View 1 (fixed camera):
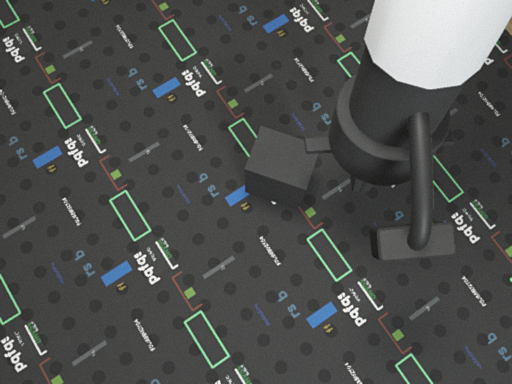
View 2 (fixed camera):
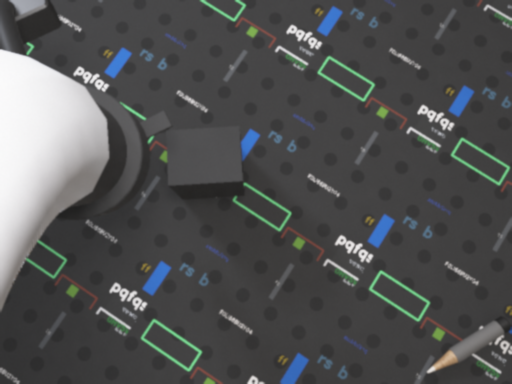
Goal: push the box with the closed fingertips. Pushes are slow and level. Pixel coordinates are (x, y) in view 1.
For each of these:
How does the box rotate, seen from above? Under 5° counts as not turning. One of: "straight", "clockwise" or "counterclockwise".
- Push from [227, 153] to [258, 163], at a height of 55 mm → straight
